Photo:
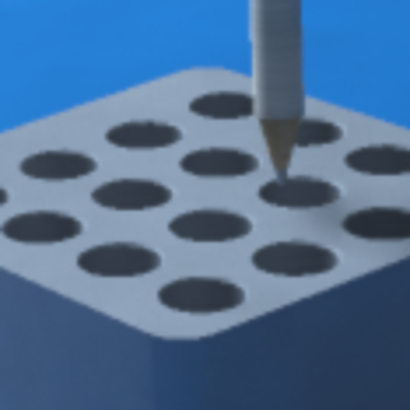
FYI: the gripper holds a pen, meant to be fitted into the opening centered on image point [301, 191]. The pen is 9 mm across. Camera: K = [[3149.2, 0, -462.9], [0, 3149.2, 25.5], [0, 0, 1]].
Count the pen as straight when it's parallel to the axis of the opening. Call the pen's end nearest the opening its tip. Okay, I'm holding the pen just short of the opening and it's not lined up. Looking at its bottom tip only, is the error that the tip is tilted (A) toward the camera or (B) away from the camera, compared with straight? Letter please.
A
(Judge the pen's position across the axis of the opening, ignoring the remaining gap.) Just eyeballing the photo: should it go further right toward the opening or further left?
It should go further right.
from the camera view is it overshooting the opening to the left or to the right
to the left
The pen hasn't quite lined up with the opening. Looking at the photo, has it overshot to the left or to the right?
It has overshot to the left.
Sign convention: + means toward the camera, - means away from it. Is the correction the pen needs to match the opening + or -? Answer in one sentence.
The correction is -.
